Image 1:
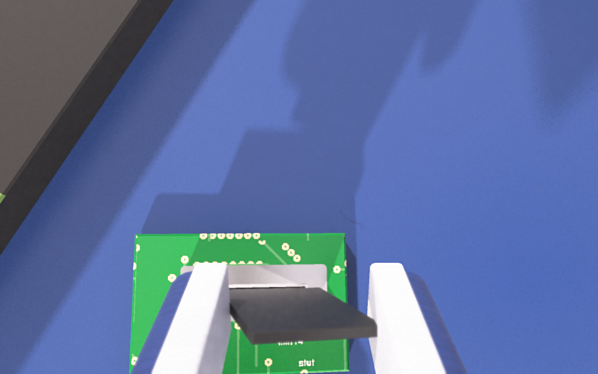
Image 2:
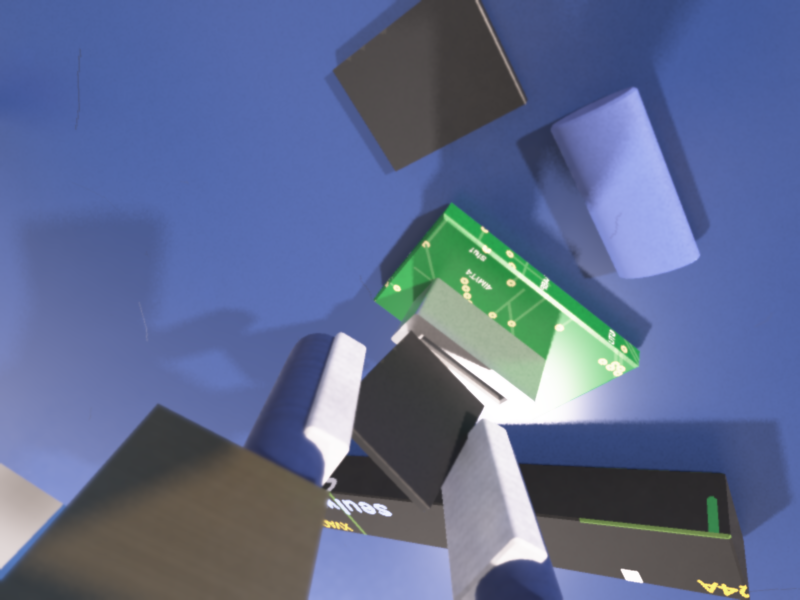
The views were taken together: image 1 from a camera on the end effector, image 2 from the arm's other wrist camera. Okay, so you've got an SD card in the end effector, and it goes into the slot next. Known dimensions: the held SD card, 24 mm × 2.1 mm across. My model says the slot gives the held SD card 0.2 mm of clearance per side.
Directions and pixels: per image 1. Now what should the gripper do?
Tilt the SD card's tail end 11 degrees to the left and 10 degrees toward the top of the picture, pivoting on its leading end. Shift the SD card 3.6 mm to the left. Then slide it straight in.

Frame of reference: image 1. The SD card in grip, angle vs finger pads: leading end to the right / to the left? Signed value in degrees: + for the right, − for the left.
-19
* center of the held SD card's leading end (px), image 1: [271, 292]
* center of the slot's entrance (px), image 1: [254, 292]
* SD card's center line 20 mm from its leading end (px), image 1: [298, 315]
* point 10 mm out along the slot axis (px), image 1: [257, 294]
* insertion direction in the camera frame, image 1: [-0.13, 0.17, 0.98]
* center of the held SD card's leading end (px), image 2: [445, 369]
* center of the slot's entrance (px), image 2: [461, 370]
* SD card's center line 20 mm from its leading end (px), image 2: [407, 420]
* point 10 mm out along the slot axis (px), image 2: [447, 403]
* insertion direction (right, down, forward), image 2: [0.38, -0.61, 0.69]
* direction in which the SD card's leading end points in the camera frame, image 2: [0.44, -0.38, 0.81]
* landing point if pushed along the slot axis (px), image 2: [449, 361]
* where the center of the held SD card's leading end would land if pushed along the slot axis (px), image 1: [270, 292]

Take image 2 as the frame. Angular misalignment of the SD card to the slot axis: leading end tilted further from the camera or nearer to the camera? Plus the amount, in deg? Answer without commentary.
14 degrees further

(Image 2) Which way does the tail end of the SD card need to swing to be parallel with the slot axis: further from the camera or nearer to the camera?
further

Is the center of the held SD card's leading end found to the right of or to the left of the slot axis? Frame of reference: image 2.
left

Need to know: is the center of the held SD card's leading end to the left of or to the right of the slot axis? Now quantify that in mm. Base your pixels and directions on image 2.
3.4 mm left
